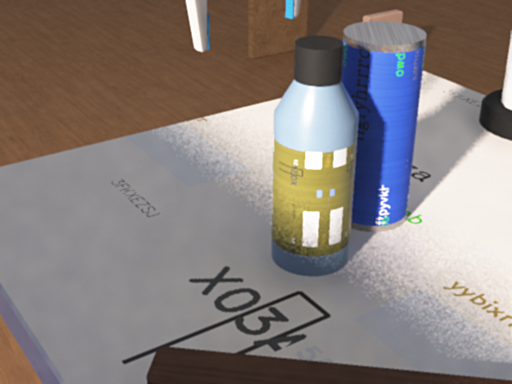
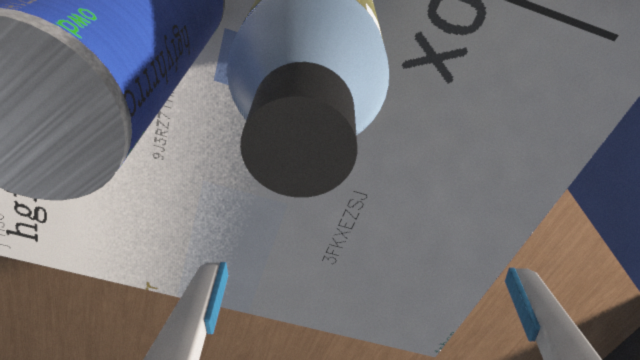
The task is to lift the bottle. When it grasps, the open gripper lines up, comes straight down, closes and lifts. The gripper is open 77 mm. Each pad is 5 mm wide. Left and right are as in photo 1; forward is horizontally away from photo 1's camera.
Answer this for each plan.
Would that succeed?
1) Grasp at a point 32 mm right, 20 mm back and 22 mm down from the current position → Yes
